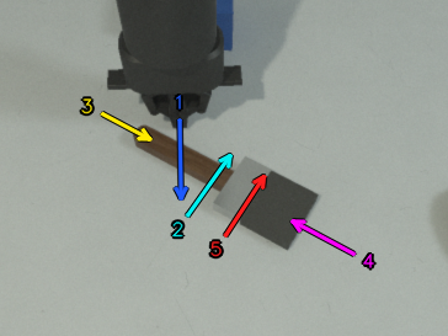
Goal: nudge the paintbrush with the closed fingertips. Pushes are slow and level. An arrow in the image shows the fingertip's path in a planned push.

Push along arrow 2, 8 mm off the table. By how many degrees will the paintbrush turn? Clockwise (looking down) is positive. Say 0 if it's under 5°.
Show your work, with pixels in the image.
The push goes from (187, 215) to (230, 155).
In the image, it goes mostly up.
The center of mass is at (234, 185).
The push's line passes left of the center of mass.
Pushing up, left of the center of mass, turns it clockwise.
Answer: 30
